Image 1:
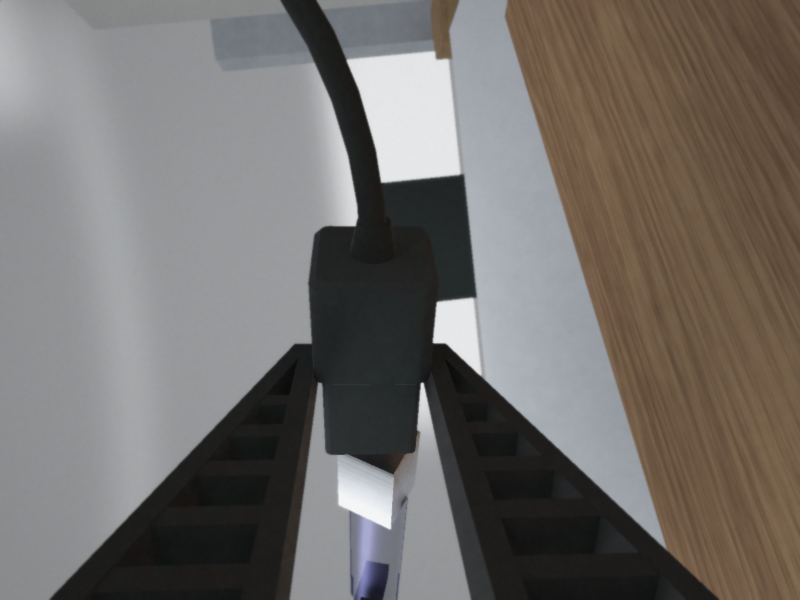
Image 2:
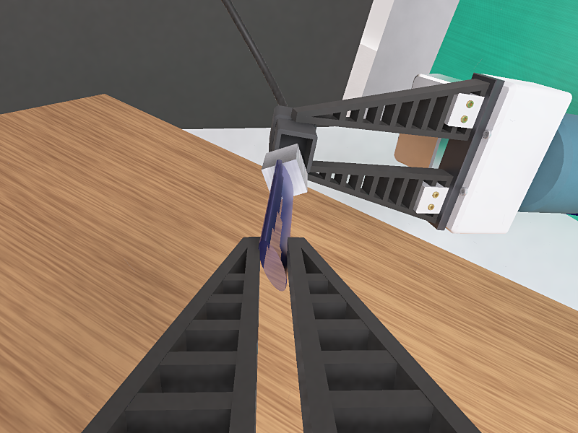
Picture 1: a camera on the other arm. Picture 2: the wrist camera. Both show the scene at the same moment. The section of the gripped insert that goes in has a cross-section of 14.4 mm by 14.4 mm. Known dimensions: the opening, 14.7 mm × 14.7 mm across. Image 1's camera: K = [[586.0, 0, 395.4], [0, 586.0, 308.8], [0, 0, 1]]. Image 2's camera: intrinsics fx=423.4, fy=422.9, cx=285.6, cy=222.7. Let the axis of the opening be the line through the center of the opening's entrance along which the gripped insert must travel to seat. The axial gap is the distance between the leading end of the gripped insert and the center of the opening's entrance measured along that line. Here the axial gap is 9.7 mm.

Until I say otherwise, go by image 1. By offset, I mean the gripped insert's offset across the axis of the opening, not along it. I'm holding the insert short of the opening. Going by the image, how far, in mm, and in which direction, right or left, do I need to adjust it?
2.3 mm, left
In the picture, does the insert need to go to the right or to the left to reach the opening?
It needs to go to the left.
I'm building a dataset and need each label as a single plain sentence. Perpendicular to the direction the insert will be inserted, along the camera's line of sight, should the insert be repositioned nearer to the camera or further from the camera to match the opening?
It should be repositioned nearer to the camera.
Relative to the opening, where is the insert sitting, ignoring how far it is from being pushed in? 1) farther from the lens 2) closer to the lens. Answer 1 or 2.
1
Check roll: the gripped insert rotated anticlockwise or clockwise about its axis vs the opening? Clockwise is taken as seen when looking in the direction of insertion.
anticlockwise
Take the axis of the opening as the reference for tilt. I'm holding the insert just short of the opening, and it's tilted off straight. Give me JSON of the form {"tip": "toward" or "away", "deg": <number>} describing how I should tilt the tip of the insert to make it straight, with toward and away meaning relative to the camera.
{"tip": "away", "deg": 4}
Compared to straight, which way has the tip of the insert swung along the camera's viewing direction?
Toward the camera
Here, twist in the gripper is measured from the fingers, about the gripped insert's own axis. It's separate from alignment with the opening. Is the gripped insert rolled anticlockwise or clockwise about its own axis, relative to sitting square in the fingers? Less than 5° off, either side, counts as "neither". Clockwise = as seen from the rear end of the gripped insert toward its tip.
anticlockwise
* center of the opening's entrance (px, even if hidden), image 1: (370, 421)
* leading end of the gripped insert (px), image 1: (379, 440)
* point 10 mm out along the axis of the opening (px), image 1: (369, 452)
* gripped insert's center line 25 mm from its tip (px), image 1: (377, 500)
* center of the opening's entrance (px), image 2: (294, 151)
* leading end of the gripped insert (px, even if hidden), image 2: (286, 162)
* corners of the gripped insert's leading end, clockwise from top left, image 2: (267, 153), (297, 143), (306, 172), (277, 181)
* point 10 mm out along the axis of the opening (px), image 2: (295, 159)
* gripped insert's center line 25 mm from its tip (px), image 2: (284, 183)
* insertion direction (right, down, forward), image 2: [-0.02, -0.47, 0.88]
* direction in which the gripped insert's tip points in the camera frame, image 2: [0.05, -0.45, 0.89]
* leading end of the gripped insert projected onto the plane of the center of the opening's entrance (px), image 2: (286, 155)
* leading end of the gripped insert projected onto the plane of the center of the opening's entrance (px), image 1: (380, 411)
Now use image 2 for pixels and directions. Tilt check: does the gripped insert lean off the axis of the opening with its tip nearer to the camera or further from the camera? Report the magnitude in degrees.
further, 1°
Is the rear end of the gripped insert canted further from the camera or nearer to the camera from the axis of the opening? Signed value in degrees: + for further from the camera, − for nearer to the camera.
-1
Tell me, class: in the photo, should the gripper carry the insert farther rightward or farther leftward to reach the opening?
It should carry it farther rightward.
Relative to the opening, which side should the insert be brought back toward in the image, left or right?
Right
